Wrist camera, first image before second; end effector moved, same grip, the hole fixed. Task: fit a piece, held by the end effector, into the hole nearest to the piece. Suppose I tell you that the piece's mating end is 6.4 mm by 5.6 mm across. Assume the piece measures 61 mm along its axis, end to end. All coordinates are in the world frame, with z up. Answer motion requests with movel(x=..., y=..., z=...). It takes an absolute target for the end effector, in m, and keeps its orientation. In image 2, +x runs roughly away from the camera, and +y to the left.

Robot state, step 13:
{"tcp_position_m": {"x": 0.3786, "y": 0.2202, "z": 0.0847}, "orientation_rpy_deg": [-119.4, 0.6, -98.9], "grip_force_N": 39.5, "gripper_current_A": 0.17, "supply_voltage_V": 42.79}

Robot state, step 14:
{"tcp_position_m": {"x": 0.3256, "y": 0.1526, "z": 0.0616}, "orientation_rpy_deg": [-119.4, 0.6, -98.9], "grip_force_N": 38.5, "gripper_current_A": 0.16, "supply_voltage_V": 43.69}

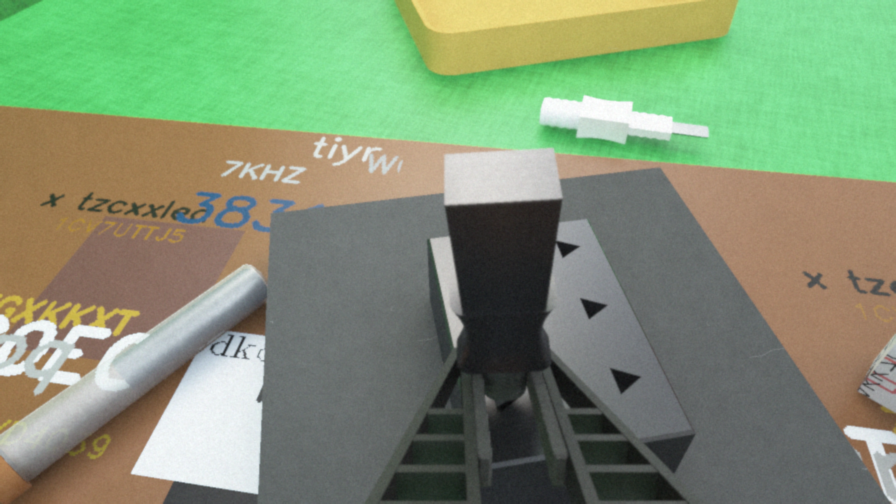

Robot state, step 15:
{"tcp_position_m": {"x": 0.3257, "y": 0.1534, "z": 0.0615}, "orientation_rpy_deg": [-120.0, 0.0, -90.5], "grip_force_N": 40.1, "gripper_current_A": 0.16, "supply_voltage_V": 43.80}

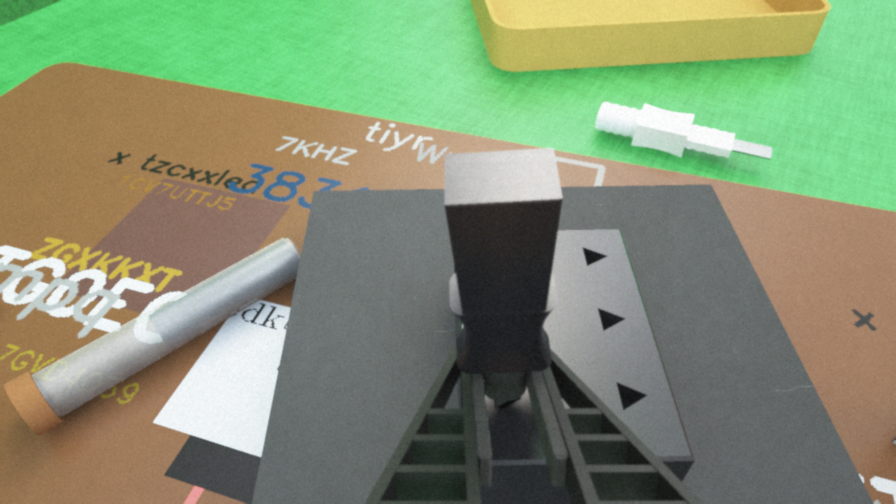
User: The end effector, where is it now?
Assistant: {"x": 0.3257, "y": 0.1534, "z": 0.0615}
